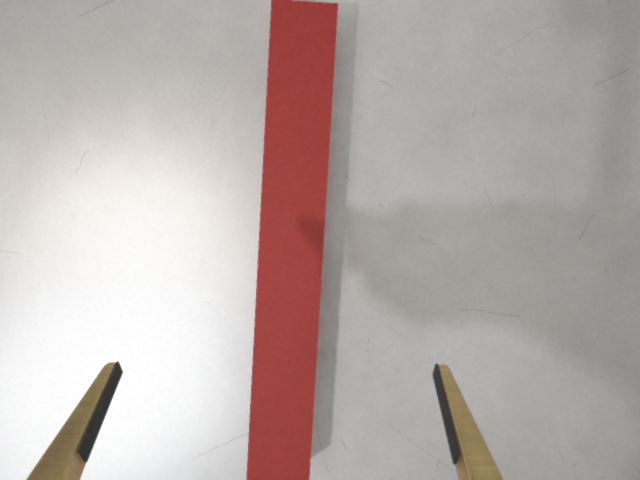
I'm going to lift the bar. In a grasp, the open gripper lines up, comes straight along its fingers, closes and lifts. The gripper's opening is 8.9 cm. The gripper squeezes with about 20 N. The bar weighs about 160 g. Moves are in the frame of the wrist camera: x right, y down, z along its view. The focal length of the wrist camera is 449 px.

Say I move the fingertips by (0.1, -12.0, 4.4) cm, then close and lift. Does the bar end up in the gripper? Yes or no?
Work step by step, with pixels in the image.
Open fingertips: (175, 20) and (407, 24)
Their height above the table: 6.9 cm
Way in: clear.
Between the pads: nothing. They close 5.4 cm short of it.
Answer: No

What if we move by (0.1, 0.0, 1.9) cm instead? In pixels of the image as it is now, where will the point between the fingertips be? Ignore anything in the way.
(287, 351)

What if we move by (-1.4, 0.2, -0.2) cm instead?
(228, 375)
